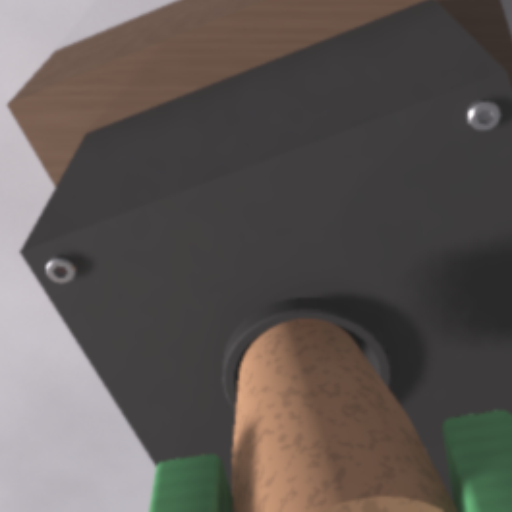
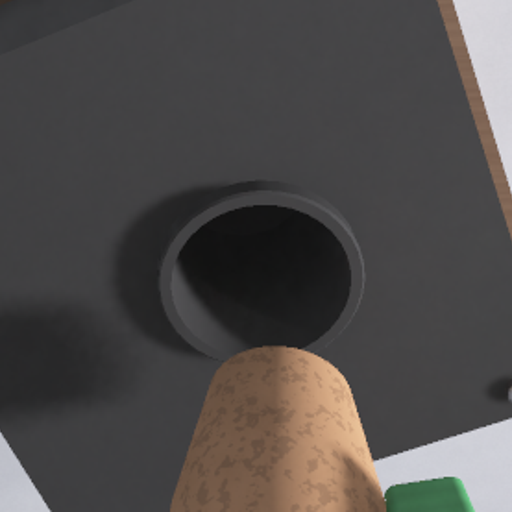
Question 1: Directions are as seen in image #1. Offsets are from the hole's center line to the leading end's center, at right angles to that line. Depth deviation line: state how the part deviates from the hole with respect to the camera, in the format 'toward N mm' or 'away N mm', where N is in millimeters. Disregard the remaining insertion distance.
toward 12 mm
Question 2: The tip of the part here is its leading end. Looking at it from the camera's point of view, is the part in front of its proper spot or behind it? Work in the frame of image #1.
front
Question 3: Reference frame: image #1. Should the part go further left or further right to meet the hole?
right
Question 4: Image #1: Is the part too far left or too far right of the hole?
left
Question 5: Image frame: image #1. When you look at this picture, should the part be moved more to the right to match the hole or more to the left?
right
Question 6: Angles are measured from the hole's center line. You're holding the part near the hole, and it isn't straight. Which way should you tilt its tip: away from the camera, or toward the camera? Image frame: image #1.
toward
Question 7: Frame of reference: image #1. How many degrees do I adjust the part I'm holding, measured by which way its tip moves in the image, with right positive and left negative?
8°
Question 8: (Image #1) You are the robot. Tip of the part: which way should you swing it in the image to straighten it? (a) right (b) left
a
